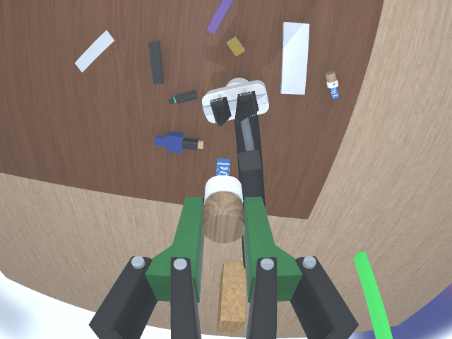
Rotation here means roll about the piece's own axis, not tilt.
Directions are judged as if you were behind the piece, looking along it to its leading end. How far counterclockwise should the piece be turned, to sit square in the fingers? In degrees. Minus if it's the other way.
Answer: 5

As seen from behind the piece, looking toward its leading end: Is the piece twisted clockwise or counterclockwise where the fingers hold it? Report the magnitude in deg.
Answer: Clockwise, 5°

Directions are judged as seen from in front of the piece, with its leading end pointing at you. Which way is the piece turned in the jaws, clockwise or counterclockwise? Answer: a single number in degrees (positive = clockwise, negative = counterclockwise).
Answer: -5
